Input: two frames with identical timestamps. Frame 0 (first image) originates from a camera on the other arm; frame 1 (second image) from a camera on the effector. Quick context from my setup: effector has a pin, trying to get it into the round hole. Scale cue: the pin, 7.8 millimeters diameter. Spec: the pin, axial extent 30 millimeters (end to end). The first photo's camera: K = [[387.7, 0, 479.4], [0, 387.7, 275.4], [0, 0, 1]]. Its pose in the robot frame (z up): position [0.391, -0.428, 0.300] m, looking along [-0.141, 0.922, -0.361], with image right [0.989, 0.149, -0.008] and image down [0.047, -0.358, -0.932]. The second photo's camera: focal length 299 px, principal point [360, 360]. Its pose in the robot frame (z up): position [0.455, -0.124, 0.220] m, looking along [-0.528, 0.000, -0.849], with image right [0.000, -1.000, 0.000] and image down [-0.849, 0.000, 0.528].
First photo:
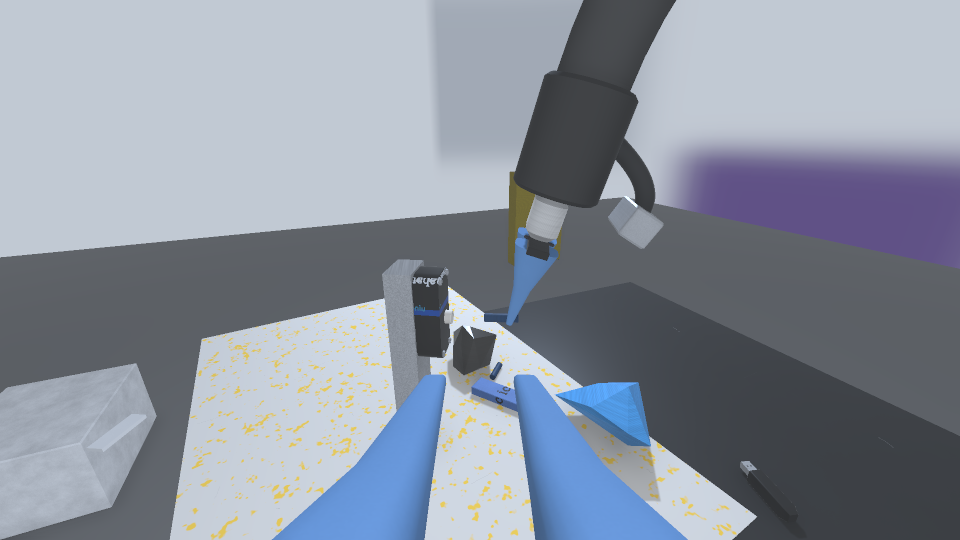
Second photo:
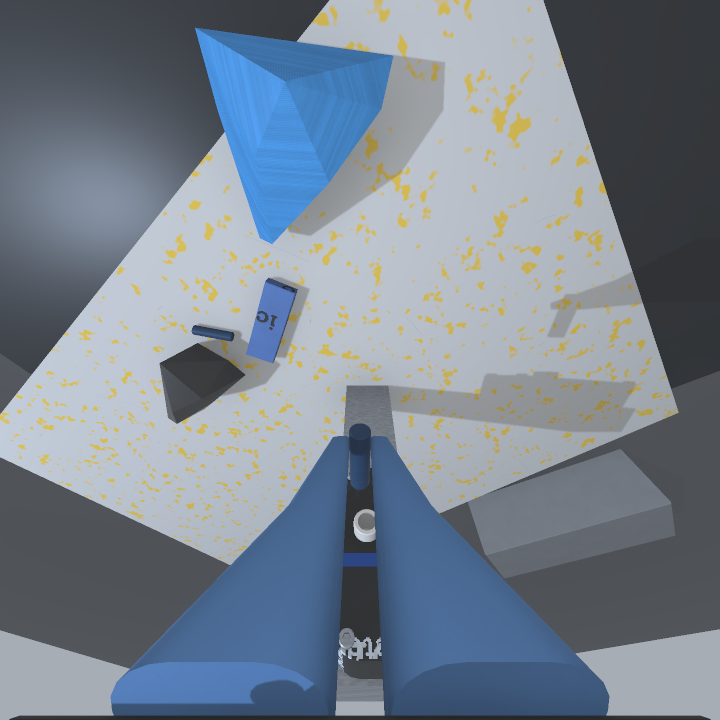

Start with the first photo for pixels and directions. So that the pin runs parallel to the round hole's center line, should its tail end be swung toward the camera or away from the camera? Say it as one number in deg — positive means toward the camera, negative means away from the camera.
-1
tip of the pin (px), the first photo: [484, 317]
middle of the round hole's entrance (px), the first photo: [452, 316]
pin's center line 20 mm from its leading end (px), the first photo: [506, 318]
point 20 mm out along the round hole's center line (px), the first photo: [474, 318]
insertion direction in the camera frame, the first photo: [-0.99, -0.05, 0.14]
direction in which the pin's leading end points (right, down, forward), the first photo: [-0.99, -0.01, 0.16]
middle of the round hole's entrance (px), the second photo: [366, 521]
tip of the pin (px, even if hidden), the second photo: [359, 481]
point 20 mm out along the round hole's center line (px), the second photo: [367, 494]
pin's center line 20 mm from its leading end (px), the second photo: [359, 449]
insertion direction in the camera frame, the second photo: [0.00, 0.85, 0.53]
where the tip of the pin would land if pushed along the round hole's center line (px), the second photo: [359, 520]
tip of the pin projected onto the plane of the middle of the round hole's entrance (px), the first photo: [453, 315]

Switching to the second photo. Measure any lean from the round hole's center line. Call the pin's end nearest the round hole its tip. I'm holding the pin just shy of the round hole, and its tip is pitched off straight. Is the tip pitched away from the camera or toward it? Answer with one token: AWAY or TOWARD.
AWAY

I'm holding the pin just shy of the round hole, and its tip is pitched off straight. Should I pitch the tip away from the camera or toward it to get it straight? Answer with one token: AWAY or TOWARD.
TOWARD
